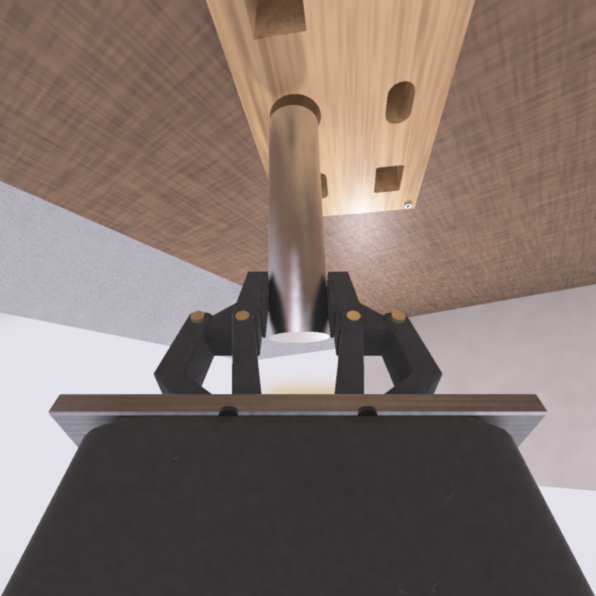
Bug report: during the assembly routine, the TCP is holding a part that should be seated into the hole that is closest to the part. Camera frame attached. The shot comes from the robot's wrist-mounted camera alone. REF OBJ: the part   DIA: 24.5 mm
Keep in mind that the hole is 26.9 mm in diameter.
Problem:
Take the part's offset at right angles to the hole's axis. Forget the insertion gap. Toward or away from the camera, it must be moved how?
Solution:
Away from the camera
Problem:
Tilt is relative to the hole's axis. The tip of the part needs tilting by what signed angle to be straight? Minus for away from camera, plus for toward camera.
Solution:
-3°
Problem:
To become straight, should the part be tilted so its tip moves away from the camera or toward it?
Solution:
It should be tilted so its tip moves away from the camera.
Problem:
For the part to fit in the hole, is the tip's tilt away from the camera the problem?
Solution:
No
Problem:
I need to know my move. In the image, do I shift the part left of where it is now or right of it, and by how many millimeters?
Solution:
Right of it, 1.0 mm
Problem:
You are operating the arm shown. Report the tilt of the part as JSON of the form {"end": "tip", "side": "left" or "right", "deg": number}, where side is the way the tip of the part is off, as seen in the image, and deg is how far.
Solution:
{"end": "tip", "side": "left", "deg": 2}
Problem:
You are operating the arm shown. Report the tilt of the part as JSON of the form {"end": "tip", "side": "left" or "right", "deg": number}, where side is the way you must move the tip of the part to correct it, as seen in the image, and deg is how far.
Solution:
{"end": "tip", "side": "right", "deg": 2}
